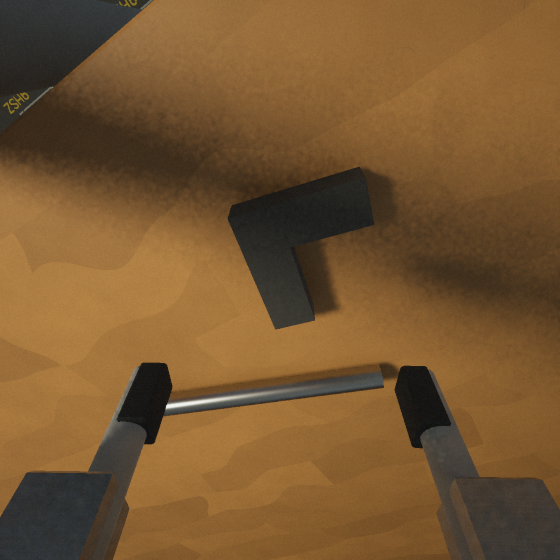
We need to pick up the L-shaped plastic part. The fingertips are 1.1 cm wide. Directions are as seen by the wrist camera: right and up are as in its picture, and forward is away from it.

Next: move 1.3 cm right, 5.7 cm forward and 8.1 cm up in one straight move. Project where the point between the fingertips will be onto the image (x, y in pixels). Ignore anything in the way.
[306, 190]

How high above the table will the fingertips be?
3.0 cm

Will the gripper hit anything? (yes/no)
no

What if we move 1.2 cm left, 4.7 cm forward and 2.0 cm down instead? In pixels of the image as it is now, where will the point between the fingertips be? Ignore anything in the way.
[258, 391]

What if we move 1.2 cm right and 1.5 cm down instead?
[317, 418]

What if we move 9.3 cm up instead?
[283, 117]

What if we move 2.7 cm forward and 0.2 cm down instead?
[282, 363]

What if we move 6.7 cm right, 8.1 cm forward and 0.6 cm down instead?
[396, 350]

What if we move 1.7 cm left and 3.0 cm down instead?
[235, 460]

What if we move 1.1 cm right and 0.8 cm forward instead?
[312, 370]
